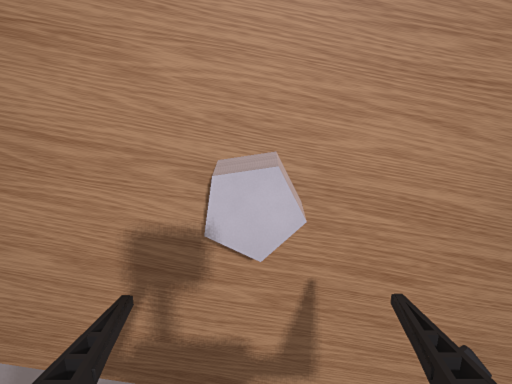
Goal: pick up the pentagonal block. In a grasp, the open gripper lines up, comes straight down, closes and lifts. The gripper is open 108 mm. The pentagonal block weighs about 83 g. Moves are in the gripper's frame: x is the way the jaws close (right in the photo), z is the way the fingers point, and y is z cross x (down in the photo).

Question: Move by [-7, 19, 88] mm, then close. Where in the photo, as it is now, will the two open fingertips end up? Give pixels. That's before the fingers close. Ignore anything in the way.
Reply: [165, 245] and [335, 244]

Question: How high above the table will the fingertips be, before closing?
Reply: 28 mm

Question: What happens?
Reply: It slips out as the fingers close.
